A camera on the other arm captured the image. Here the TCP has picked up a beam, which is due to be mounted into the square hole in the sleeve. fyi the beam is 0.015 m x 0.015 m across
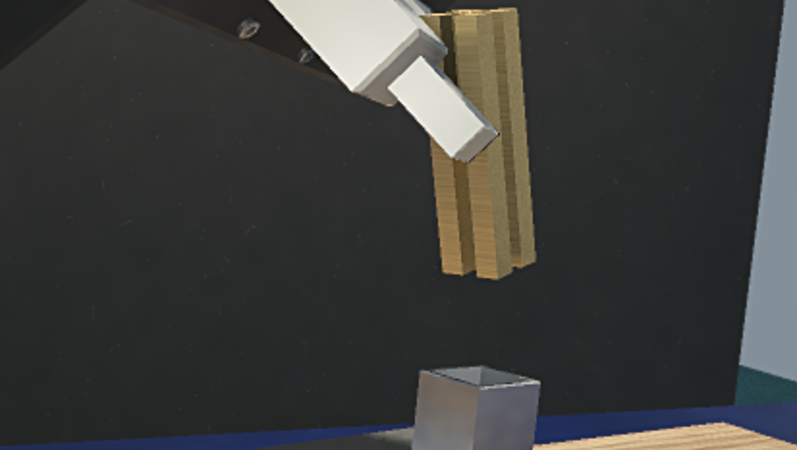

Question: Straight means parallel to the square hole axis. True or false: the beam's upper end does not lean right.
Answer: true

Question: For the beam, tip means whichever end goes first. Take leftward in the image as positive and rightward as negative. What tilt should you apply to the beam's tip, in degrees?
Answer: 11°

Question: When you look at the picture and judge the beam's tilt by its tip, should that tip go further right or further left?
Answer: The tip should go further left.

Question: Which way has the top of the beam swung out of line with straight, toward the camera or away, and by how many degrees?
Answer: Toward the camera, 10°

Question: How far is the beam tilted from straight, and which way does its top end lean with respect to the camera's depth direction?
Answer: 10 degrees, top end toward the camera

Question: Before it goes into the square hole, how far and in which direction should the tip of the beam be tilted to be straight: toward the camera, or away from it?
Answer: 10° toward the camera
